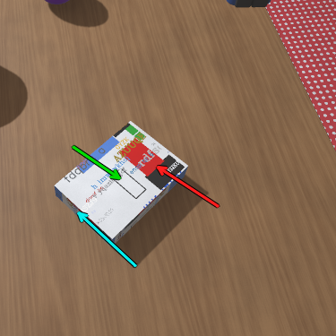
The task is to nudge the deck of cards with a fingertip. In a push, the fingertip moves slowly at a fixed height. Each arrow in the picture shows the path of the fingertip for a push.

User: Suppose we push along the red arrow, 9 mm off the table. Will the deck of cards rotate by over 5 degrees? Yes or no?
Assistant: Yes
